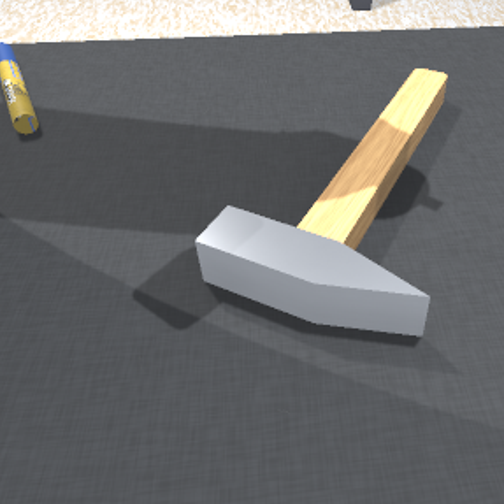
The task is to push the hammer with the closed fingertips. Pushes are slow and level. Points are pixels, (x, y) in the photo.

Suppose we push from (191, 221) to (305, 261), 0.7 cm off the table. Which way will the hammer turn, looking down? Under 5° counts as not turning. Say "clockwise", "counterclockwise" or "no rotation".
no rotation
